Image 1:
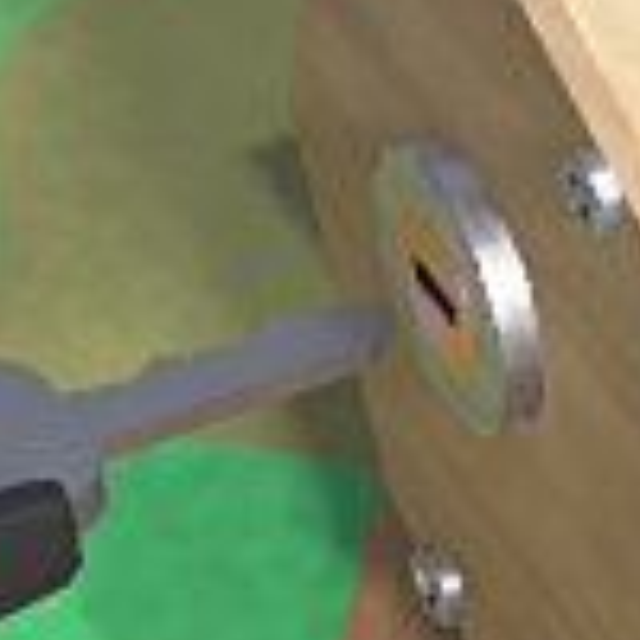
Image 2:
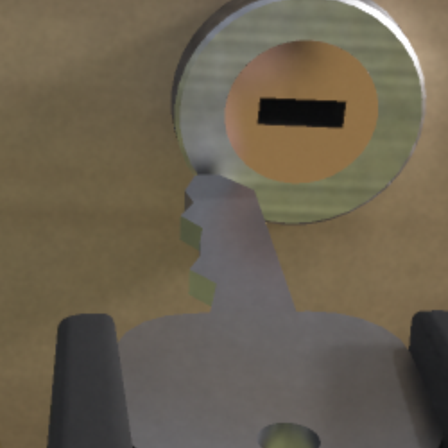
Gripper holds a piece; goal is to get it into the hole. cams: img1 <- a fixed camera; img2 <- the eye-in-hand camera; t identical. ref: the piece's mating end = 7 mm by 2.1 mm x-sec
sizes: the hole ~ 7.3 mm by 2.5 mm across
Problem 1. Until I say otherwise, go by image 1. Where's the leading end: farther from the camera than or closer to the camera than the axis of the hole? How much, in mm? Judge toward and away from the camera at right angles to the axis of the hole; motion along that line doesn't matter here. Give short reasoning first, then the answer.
Image 1: leading end at (387,317), hole at (436,292)
Image 2: leading end at (207,186), hole at (301,112)
Let g be the gap along the axis, d the offset away from image 1's camera, and s the offset downward in image 1
s ≈ 0.5 mm
In image 1 it looks 3.8 mm out along the axis: 0.96 g + 0.28 d = 3.8
In image 2 it looks -9.7 mm across the axis (right is positive): -0.98 d + 0.2 s = -9.7
Solving: g = 1.0 mm, d = 10.0 mm
Final answer: farther, 10.0 mm

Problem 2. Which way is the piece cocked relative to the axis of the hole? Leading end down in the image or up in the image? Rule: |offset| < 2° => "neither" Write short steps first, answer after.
Leading end at (387,317)
20 mm back along its center line: (130,408)
If it were straight, that would be at (129,406)
The difference has a component of 2.1 px down in the image
At about 14.35 px/mm, that's 2.1 / 14.35 = 0.1 mm
Its rear end leans asin(0.1 / 20) = 0° that way
Final answer: neither

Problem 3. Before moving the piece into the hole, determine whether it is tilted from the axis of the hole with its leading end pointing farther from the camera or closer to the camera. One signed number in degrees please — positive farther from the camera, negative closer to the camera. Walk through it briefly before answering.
Leading end at (387,317)
20 mm back along its center line: (130,408)
If it were straight, that would be at (129,406)
The difference has a component of 0.6 px closer to the camera
At about 3.34 px/mm, that's 0.6 / 3.34 = 0.2 mm
Its rear end leans asin(0.2 / 20) = 1° that way, so its leading end points farther from the camera
Final answer: 1
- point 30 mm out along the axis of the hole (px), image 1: (39,430)
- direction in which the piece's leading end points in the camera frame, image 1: [0.89, -0.36, 0.28]
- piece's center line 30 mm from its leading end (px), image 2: (261,373)
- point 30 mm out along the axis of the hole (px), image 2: (373,283)
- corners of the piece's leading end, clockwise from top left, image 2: (195,175), (220,174), (218,197), (194,198)
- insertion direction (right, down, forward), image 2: [-0.07, -0.34, 0.94]
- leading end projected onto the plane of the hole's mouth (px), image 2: (205,181)
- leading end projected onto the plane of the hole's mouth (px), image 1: (401,312)
